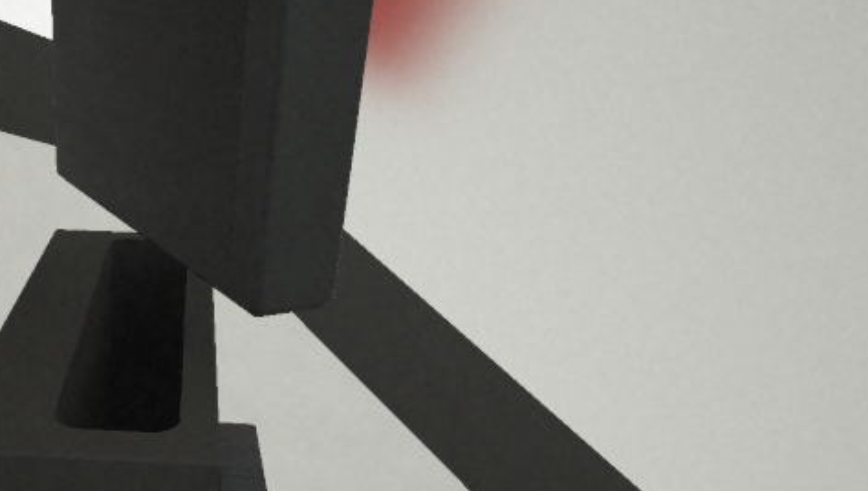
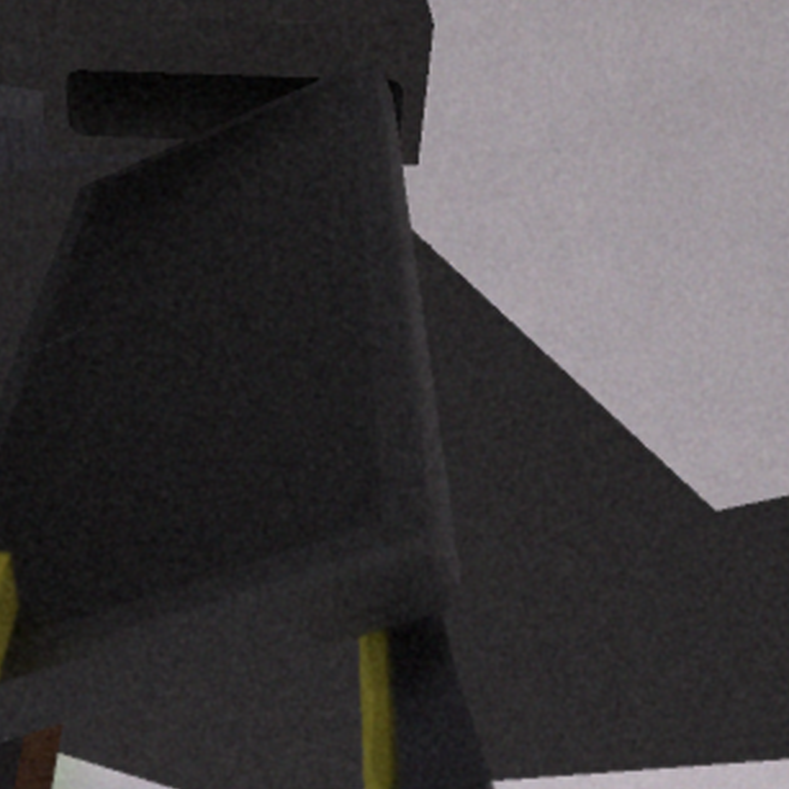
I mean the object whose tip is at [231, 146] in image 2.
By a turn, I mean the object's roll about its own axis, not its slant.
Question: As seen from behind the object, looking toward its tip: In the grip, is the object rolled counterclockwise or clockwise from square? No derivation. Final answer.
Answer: counterclockwise
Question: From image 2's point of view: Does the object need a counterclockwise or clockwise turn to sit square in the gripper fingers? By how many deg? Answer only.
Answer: clockwise, 25.7°
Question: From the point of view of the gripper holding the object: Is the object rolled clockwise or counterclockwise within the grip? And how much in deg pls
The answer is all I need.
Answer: counterclockwise, 25.7°
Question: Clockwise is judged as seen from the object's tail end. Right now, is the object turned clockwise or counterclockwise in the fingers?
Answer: counterclockwise
